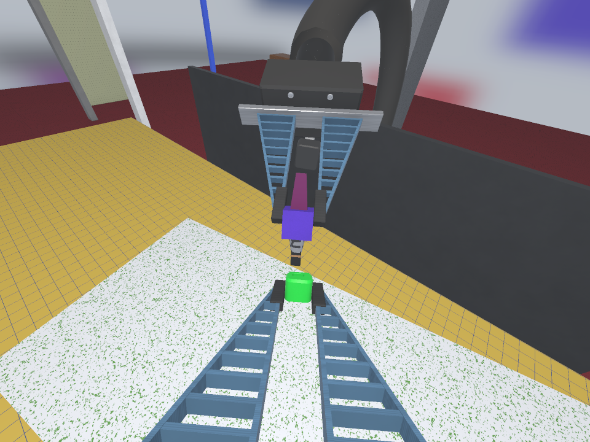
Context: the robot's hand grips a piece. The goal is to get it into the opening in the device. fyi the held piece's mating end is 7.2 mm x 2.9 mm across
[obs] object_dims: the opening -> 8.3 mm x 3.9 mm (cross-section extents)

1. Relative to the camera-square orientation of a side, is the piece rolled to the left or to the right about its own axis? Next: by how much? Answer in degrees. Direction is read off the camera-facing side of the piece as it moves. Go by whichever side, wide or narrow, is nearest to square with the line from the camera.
Hard to tell from this view: probably between 38.0° left and 8.0° right. A closer look or another angle would help.

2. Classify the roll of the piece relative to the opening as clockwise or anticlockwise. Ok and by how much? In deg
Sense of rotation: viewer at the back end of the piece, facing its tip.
Hard to tell from this view: probably between 34.0° clockwise and 12.0° anticlockwise. A closer look or another angle would help.

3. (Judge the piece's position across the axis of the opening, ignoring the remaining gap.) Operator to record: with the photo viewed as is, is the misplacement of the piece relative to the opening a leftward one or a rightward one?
Leftward

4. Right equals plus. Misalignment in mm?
-2.5 mm

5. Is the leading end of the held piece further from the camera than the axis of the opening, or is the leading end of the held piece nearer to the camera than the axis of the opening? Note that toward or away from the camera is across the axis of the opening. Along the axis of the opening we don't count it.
further

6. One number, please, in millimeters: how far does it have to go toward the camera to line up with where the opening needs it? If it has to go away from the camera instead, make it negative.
+7.5 mm

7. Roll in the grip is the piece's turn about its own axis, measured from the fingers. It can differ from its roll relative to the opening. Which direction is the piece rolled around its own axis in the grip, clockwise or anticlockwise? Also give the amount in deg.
Unclear from this view: probably between 30.0° clockwise and 16.0° anticlockwise. I'd look again from closer, or from another side.

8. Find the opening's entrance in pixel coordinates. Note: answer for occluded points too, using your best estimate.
(298, 274)

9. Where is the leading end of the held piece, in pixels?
(295, 264)

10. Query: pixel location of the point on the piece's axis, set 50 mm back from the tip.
(299, 195)

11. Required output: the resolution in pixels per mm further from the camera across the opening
0.7

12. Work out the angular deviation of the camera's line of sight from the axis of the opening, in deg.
62.4°

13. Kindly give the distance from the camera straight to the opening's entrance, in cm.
16.5 cm

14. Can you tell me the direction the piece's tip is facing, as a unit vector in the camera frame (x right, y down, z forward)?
[-0.06, 0.97, 0.25]

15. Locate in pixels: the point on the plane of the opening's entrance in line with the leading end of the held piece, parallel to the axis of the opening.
(295, 269)

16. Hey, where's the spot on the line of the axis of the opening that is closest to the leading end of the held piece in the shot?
(298, 269)
